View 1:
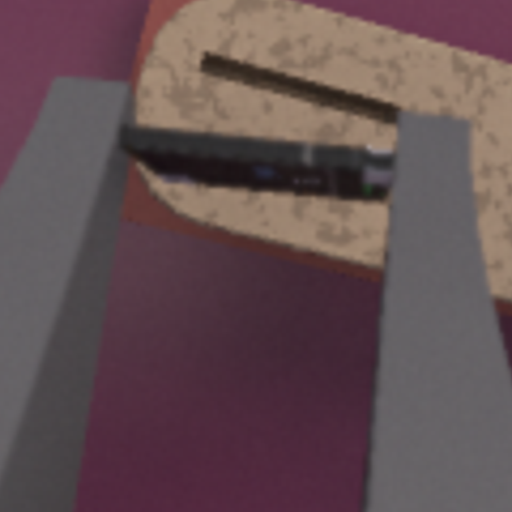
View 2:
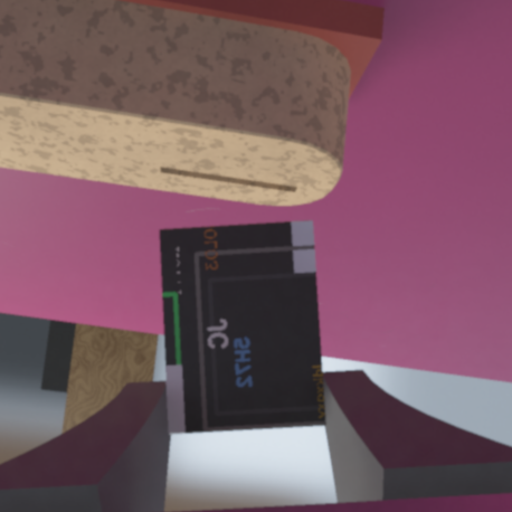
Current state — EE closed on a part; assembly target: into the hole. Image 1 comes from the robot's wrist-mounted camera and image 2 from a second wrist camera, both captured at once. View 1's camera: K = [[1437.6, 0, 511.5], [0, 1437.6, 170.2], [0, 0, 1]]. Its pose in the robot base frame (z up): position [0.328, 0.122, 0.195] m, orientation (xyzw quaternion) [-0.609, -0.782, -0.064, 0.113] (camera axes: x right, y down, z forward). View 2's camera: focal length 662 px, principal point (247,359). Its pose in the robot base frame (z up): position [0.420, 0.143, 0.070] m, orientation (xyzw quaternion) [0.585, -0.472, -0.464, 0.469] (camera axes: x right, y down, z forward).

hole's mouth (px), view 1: (302,89)
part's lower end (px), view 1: (277,184)
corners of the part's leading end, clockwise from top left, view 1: (167,163), (387,185), (385,204), (165,182)
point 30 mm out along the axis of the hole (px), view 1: (336,61)
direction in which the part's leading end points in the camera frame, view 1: [-0.11, 0.11, 0.99]
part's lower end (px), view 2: (236,226)
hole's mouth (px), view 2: (229,179)
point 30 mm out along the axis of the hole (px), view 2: (211,345)
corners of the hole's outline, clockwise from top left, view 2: (160,166), (298,187), (295,192), (160,172)
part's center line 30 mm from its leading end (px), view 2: (246,417)
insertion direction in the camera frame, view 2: [0.10, -0.99, 0.13]
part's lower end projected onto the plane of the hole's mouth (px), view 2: (243,151)
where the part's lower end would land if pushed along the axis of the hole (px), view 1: (267,187)

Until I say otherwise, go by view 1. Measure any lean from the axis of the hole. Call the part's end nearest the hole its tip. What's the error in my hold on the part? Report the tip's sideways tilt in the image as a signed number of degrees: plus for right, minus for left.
8°

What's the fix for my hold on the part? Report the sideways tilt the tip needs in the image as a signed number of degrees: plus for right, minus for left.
-8°

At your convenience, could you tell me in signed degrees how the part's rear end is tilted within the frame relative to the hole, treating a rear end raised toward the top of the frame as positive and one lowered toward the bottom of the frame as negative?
+4°

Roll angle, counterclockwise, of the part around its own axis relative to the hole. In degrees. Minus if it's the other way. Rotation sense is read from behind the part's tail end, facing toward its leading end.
+8

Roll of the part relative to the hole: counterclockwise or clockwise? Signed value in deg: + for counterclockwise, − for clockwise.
+8

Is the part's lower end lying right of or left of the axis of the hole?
left

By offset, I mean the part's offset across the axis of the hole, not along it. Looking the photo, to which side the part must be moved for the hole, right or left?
Right

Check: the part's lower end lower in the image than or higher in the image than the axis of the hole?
lower

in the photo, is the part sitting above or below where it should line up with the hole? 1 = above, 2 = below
2

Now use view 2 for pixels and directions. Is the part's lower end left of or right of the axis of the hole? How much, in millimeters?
right, 1.9 mm

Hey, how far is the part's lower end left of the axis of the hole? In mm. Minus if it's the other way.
-1.9
